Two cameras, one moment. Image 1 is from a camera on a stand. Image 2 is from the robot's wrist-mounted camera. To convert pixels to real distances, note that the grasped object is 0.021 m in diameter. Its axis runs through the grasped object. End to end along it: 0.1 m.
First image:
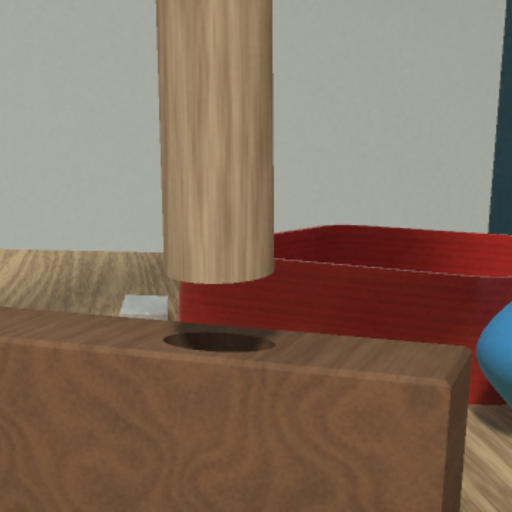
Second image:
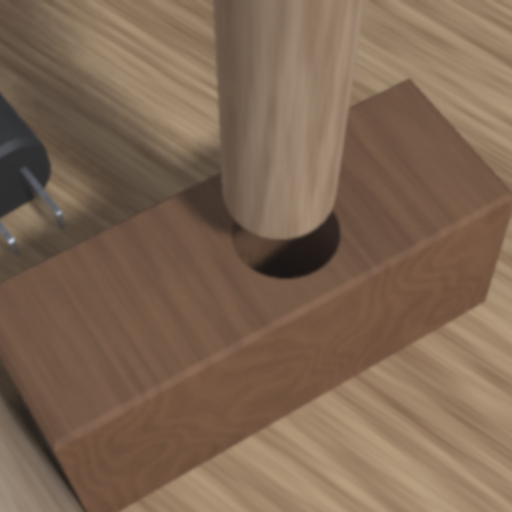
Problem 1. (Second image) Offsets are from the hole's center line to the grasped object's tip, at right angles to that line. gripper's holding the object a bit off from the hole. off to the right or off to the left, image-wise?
to the left

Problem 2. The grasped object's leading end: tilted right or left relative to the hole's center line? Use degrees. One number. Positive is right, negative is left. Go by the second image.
-2

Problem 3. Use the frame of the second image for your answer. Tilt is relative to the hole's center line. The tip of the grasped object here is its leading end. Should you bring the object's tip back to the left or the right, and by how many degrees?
The right, 2°

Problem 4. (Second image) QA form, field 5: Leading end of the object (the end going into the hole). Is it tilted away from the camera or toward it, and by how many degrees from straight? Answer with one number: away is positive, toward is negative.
7°
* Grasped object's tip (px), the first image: (218, 270)
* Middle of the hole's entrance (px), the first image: (218, 341)
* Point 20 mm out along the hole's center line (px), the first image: (223, 241)
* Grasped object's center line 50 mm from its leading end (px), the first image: (213, 10)
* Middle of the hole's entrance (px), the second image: (286, 232)
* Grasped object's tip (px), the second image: (279, 188)
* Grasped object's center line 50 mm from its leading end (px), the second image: (288, 7)
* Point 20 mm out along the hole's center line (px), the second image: (284, 169)
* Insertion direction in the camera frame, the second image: [0.00, 0.46, 0.89]
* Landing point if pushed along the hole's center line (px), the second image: (280, 232)
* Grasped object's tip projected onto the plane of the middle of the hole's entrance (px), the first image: (215, 340)
